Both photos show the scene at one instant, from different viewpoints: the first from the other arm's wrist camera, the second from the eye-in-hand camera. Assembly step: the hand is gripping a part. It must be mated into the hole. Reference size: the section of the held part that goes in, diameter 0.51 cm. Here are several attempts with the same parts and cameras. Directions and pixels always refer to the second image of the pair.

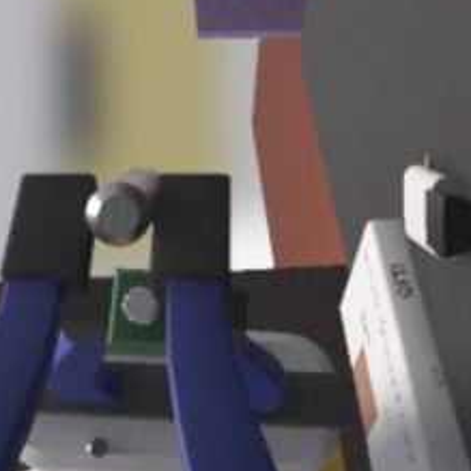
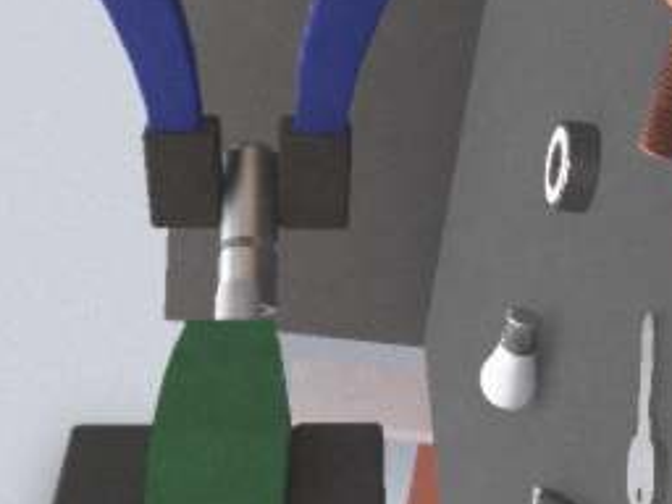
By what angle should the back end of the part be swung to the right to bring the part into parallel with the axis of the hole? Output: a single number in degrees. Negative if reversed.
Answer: 1.7
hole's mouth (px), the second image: (247, 309)
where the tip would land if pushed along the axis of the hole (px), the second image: (239, 281)
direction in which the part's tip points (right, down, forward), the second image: [-0.02, -0.82, 0.57]

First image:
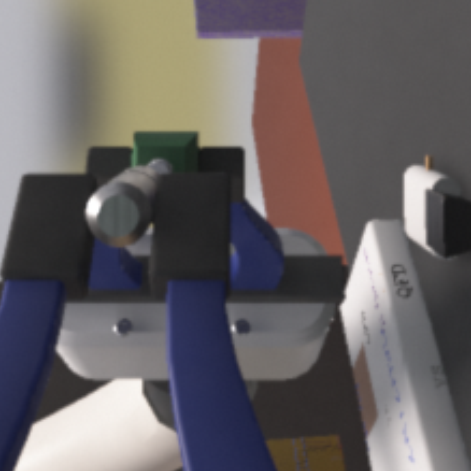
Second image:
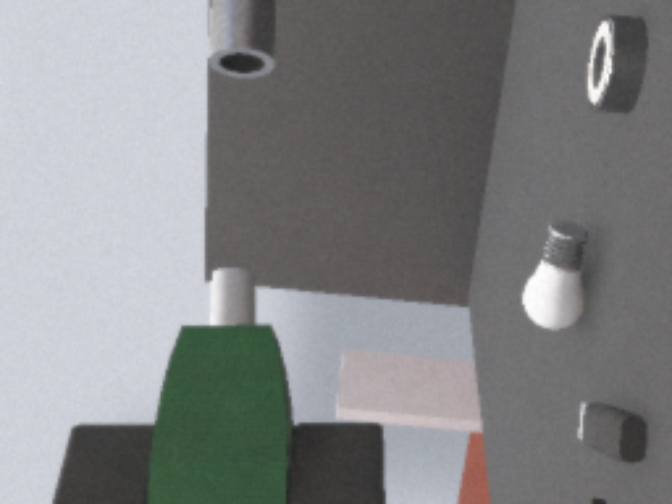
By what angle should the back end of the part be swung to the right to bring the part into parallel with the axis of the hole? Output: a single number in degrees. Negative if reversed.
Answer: 0.0
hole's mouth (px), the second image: (241, 63)
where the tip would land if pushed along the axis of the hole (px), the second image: (241, 63)
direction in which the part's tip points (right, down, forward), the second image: [-0.01, -0.96, 0.28]

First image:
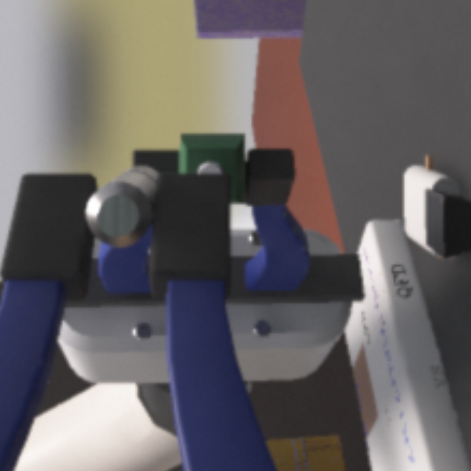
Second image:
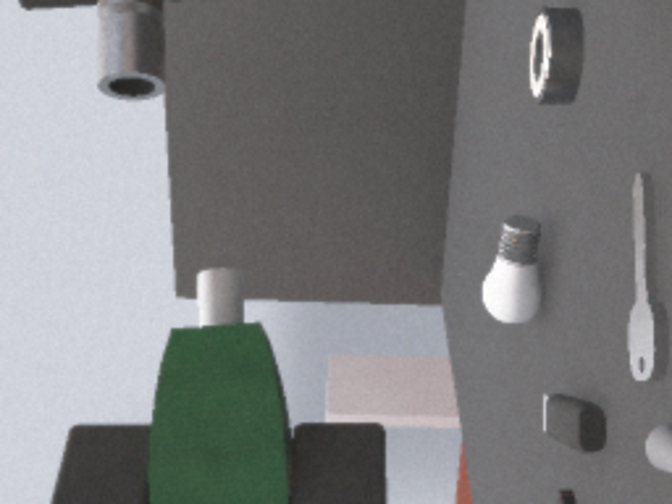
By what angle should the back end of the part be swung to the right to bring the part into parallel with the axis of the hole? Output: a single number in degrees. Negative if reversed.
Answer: 0.0
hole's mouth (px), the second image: (131, 86)
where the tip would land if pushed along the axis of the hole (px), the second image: (213, 80)
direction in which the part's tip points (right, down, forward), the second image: [-0.08, -0.96, 0.28]

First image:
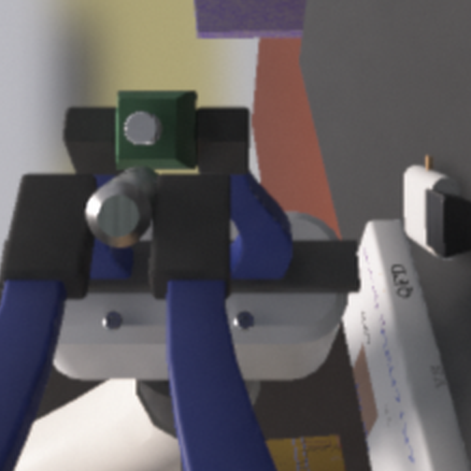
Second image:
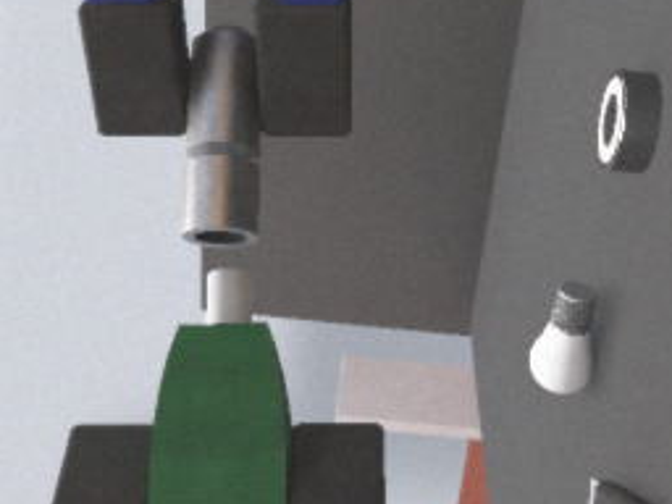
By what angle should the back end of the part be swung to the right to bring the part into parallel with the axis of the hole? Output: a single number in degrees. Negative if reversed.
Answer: -1.3
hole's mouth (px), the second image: (220, 237)
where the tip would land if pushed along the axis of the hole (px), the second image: (230, 260)
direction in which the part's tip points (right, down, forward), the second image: [-0.04, -0.94, 0.33]
